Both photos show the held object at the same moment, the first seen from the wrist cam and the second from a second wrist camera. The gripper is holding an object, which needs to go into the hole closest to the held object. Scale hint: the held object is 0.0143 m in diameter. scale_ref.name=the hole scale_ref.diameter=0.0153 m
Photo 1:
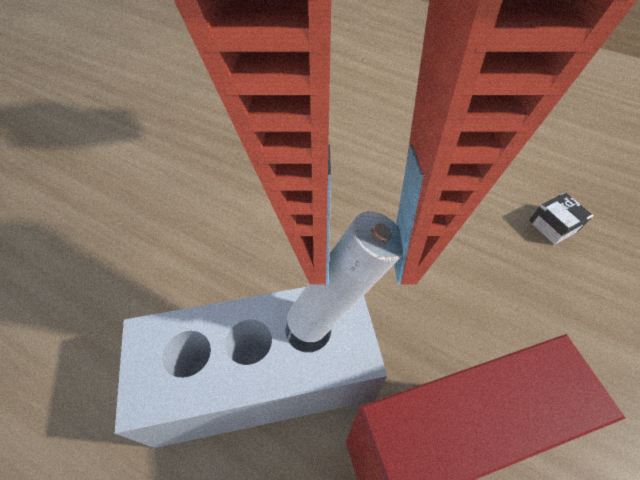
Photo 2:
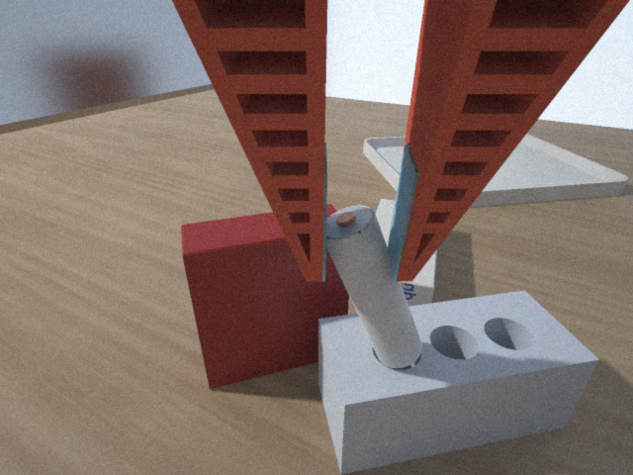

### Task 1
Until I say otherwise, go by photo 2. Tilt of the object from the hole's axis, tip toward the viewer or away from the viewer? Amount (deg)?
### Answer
10 deg away
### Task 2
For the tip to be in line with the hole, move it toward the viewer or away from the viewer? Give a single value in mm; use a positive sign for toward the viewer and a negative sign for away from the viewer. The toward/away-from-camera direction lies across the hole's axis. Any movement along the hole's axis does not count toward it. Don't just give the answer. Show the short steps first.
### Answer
Photo 2: tip at [399, 349], hole at [396, 350]
Photo 1: tip at [307, 321], hole at [308, 329]
Let g be the gap along the axis, d the offset away from photo 2's camera, and s the offset to the right in photo 2
s ≈ 0.8 mm
In photo 2 it looks 0.6 mm out along the axis: 0.71 g + 0.71 d = 0.6
In photo 1 it looks 2.6 mm out along the axis: 0.36 g - 0.87 d + 0.33 s = 2.6
Solving: g = 2.5 mm, d = -1.7 mm
Answer: -1.7
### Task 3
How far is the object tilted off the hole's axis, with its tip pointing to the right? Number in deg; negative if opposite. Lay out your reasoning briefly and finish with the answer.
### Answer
Tip at [399, 349]
50 mm back along its center line: [346, 221]
If it were straight, that would be at [420, 203]
The difference has a component of 69.3 px to the left
At about 4.1 px/mm, that's 69.3 / 4.1 = 16.9 mm
Its back end leans asin(16.9 / 50) = 20° that way, so its tip points to the right
Answer: +20
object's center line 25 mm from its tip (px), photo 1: [338, 285]
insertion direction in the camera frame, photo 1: [0.00, 0.56, 0.83]
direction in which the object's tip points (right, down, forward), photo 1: [-0.37, 0.57, 0.74]
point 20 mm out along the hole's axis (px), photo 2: [403, 301]
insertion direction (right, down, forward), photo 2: [0.00, 0.87, 0.50]
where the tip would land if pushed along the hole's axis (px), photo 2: [398, 355]
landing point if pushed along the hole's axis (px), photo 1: [307, 324]
